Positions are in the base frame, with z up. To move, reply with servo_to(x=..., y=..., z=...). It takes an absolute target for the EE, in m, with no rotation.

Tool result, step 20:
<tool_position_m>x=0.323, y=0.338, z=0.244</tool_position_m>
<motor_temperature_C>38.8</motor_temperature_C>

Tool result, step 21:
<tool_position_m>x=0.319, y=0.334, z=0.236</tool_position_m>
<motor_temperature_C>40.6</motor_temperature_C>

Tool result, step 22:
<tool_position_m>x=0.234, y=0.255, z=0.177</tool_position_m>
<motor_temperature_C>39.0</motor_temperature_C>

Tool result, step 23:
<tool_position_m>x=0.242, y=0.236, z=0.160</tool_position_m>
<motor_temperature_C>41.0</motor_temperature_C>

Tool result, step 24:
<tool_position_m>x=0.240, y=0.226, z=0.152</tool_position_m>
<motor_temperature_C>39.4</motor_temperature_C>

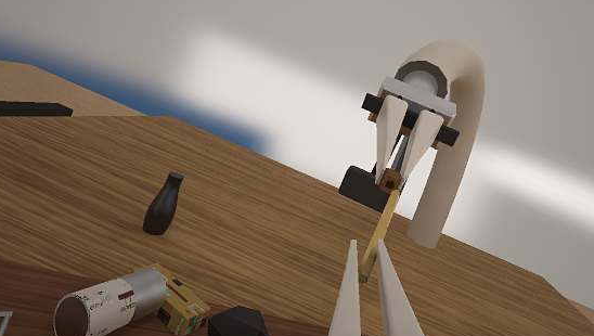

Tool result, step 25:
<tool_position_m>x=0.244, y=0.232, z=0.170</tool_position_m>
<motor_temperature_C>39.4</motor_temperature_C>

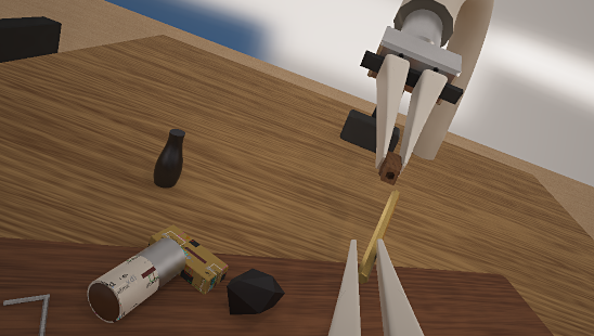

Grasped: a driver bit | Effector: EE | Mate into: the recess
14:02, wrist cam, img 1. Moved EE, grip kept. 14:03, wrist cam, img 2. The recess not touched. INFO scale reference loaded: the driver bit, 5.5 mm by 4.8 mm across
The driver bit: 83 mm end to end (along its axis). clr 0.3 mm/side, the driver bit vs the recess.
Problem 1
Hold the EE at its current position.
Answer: servo_to(x=0.244, y=0.232, z=0.170)

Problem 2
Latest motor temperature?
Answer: 39.4 C
